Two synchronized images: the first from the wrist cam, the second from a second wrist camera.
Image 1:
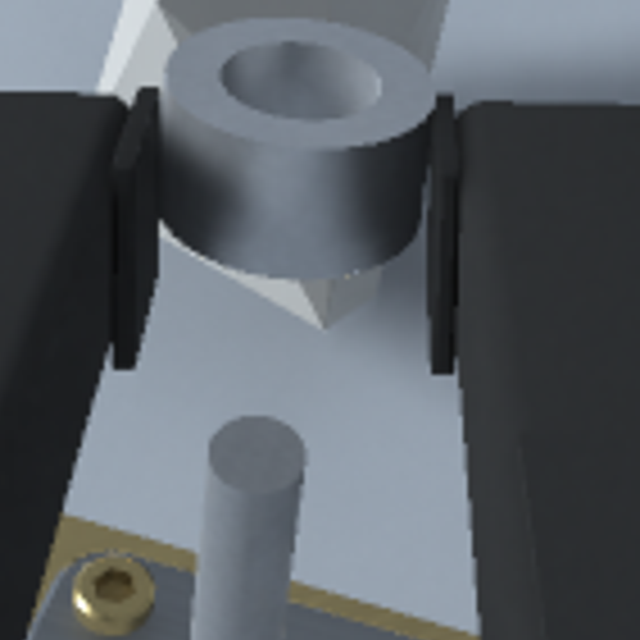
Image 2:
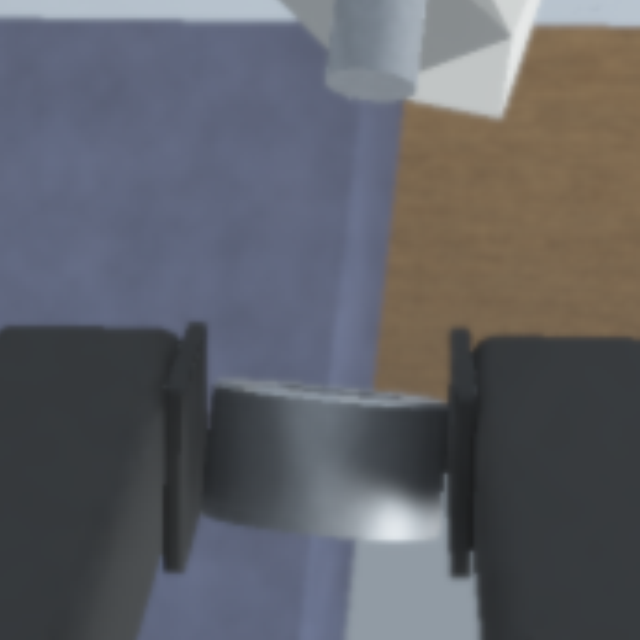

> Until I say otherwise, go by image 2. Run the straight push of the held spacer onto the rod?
No. Swing the held spacer's tail end 15° nearer to the camera, pivoting on its leading end. Then push it straight on.
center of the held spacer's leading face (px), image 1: (288, 210)
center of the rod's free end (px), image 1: (257, 454)
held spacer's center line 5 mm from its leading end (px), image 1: (295, 133)
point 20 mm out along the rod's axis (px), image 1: (283, 225)
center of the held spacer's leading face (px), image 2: (333, 391)
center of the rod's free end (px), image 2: (370, 85)
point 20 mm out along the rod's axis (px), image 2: (336, 382)
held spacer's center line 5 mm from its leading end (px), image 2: (324, 470)
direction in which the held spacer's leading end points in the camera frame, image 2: [0.10, -0.99, 0.05]
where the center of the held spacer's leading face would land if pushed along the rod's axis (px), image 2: (367, 89)
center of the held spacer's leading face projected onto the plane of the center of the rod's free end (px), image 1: (261, 443)

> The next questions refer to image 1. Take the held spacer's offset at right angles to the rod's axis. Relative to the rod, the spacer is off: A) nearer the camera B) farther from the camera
B

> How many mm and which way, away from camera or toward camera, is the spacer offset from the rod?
0.8 mm away from the camera.
